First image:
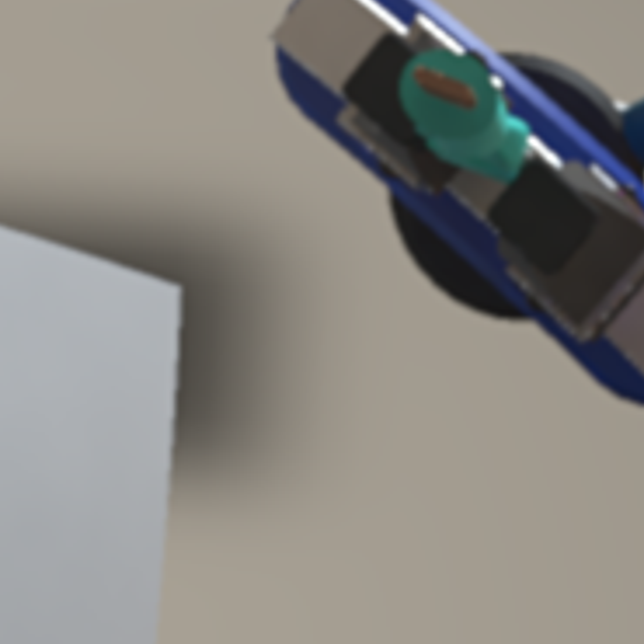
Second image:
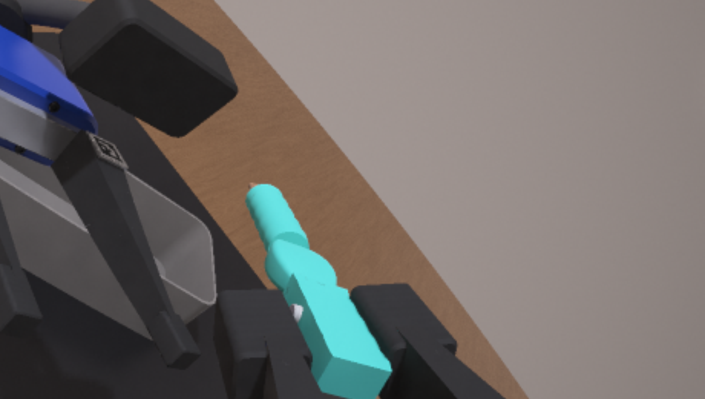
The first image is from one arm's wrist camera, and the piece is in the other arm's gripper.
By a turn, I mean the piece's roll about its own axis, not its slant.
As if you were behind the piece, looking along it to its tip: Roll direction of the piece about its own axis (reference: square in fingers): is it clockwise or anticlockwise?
Clockwise
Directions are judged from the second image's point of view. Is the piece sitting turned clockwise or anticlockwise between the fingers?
Clockwise
